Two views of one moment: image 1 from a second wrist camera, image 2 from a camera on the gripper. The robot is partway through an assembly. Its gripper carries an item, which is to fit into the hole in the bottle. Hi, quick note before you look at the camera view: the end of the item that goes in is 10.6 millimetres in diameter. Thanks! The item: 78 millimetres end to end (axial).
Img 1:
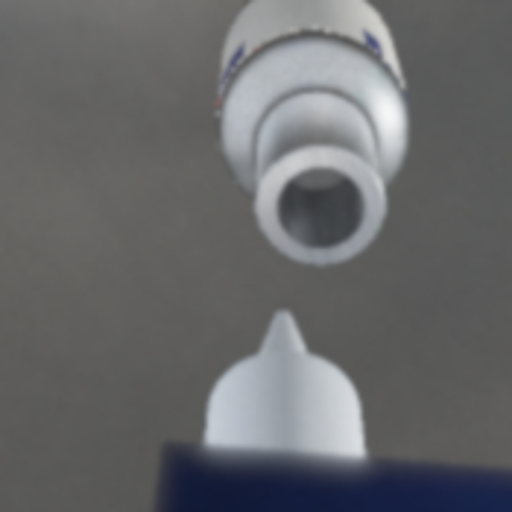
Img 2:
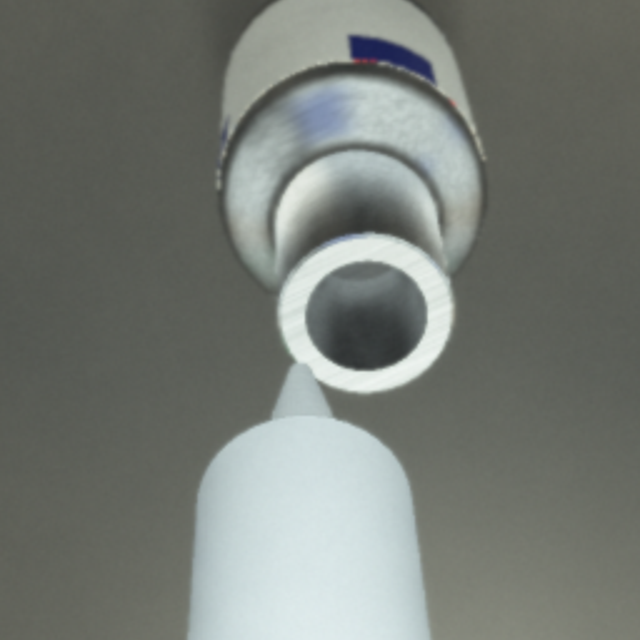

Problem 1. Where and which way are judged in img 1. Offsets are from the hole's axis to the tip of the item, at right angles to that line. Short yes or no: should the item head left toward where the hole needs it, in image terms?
No
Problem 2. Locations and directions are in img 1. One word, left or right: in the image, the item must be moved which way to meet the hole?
right
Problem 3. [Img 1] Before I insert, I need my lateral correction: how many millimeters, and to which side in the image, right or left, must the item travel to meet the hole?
6.0 mm, right
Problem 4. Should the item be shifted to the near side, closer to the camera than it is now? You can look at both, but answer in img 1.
Yes
